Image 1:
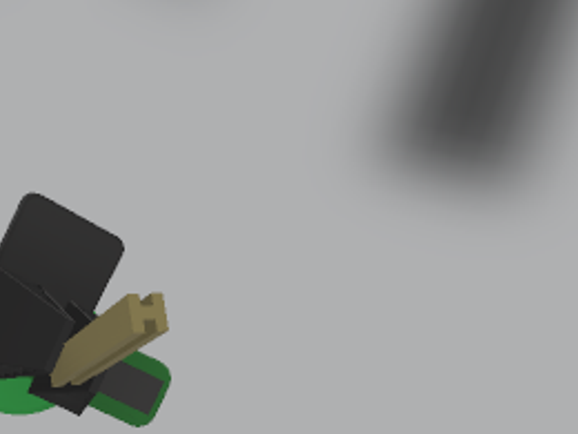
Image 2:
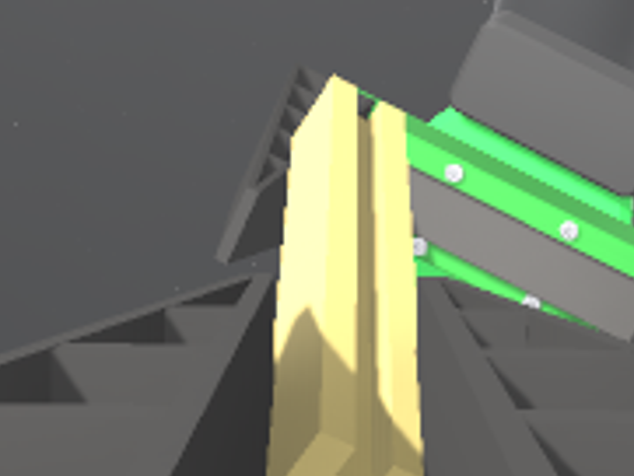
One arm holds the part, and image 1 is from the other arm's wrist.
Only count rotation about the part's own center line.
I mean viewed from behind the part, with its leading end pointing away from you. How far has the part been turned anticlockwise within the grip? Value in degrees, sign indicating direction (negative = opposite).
-30
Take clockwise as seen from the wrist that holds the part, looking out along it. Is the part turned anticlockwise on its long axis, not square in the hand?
no
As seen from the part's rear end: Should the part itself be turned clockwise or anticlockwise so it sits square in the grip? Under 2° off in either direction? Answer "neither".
anticlockwise
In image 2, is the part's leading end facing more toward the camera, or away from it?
away
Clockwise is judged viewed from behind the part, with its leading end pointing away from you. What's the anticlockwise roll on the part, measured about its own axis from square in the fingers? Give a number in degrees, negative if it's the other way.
-30
